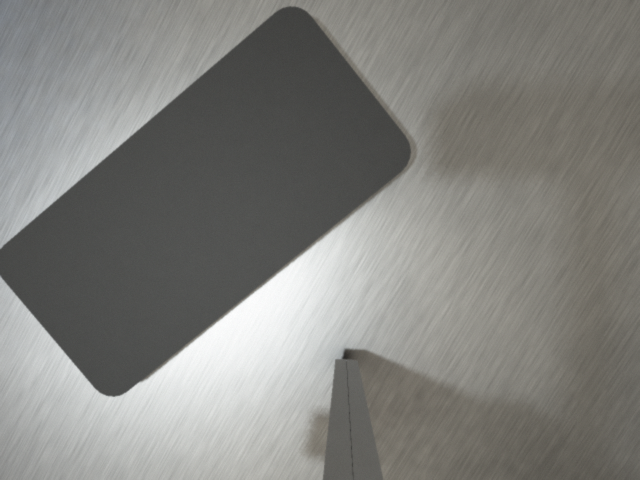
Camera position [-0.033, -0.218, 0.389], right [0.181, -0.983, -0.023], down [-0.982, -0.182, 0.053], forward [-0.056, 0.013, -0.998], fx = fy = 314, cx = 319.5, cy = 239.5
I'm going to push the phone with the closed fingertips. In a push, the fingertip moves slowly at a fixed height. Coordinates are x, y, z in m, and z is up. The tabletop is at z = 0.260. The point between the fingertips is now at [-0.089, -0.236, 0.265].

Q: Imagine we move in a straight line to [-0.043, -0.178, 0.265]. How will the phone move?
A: It slides along with almost no turn.

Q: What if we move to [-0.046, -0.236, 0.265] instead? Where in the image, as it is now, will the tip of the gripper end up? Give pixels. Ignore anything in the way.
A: [367, 264]
